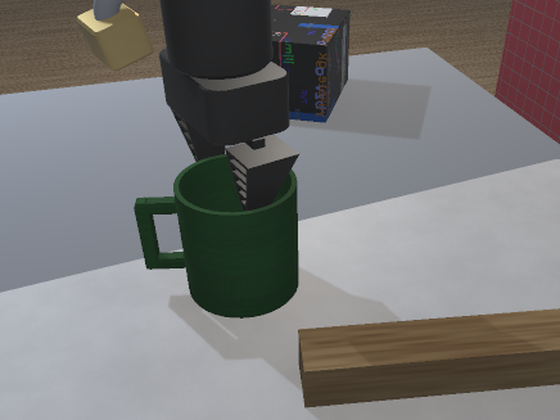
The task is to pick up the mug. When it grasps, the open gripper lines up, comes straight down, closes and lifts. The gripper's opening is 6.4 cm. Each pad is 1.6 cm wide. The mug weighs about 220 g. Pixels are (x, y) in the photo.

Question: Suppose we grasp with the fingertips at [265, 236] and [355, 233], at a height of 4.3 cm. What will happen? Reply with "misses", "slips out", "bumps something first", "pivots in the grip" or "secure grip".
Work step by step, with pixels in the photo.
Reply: Way in: clear.
The fingers overlap it by 4.3 cm from their tips.
Width at the pads: 0.6 cm
Once gripped, the pads press on it head-on.
Weight: about 220 g
Center of mass: [232, 243], 4.5 cm horizontally from the middle of where it's gripped
The pads can hold that.
Answer: secure grip
